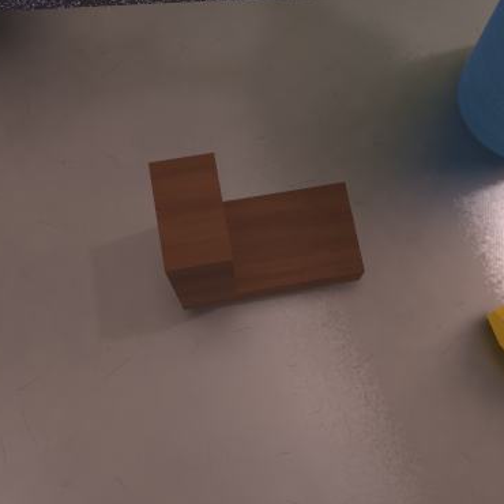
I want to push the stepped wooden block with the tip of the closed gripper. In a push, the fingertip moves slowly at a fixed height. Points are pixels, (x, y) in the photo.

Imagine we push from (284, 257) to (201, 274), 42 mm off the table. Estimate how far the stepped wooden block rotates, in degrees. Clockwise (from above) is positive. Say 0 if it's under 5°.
25
